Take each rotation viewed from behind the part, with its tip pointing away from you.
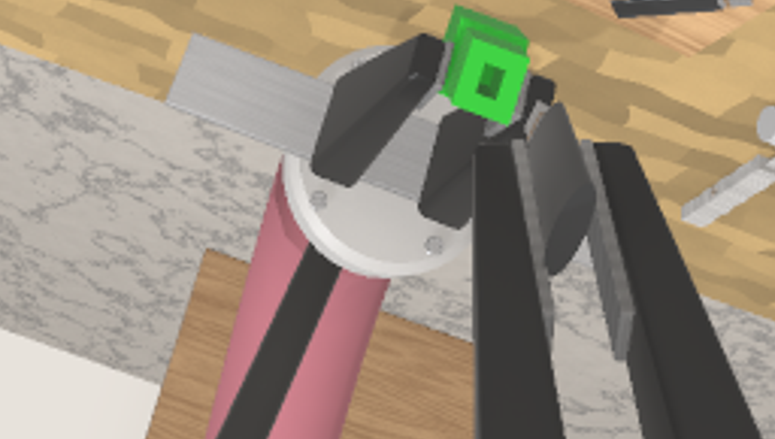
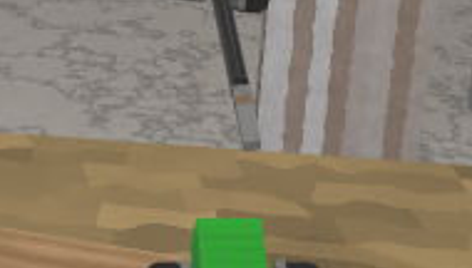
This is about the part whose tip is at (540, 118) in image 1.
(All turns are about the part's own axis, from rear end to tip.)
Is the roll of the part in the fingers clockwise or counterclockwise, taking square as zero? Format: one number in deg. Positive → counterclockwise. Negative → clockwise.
-28
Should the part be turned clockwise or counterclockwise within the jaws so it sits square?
counterclockwise
